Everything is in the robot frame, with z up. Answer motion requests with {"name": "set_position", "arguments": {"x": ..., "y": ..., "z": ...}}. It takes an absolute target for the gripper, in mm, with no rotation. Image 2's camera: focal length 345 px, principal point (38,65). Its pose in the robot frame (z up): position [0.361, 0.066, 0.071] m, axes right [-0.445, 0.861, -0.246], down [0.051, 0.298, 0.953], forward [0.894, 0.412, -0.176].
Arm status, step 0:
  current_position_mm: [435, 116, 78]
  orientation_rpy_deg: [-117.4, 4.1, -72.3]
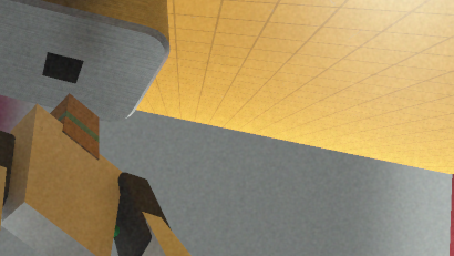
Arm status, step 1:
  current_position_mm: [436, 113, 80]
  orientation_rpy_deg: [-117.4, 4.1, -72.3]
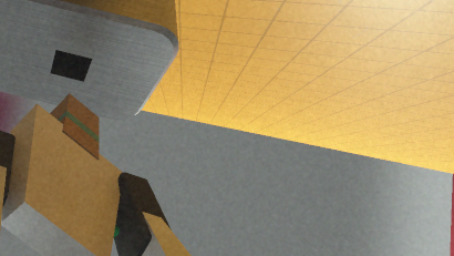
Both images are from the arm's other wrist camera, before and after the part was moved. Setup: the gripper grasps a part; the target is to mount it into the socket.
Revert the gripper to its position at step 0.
{"name": "set_position", "arguments": {"x": 435, "y": 116, "z": 78}}

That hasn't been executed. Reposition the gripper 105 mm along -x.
{"name": "set_position", "arguments": {"x": 331, "y": 113, "z": 80}}
